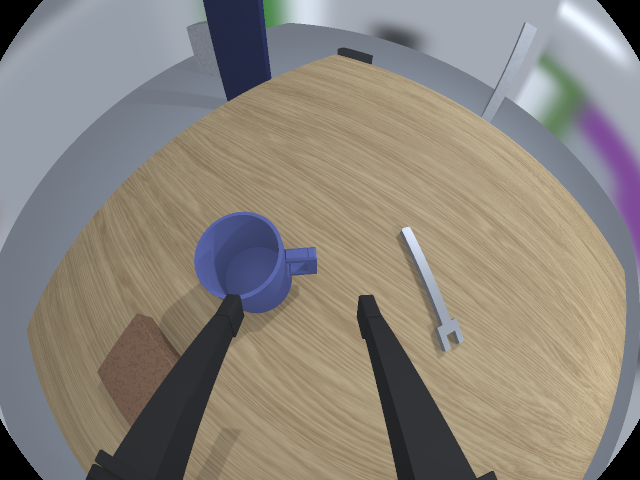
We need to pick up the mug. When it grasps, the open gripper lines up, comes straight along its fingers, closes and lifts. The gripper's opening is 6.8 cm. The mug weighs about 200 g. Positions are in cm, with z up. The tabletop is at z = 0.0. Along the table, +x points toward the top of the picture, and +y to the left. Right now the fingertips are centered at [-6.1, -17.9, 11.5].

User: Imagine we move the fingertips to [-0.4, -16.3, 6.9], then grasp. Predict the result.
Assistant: It's held firmly, and lifts cleanly.

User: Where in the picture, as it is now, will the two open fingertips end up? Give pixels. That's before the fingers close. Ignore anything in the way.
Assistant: [248, 249] and [326, 249]

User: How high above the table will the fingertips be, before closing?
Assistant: 6.9 cm

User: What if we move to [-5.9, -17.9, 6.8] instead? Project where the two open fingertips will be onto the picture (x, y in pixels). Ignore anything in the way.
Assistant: [260, 314] and [347, 314]

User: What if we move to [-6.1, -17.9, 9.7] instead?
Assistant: [250, 310] and [352, 311]

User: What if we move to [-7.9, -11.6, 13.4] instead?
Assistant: [138, 317] and [237, 332]

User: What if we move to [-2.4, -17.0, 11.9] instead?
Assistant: [233, 246] and [340, 246]

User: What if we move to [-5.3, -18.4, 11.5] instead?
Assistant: [251, 293] and [364, 293]

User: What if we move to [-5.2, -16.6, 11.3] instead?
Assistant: [225, 291] and [335, 293]

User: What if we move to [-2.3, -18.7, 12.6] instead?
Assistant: [257, 241] and [370, 240]

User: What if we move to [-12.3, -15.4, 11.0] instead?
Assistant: [203, 398] and [313, 410]
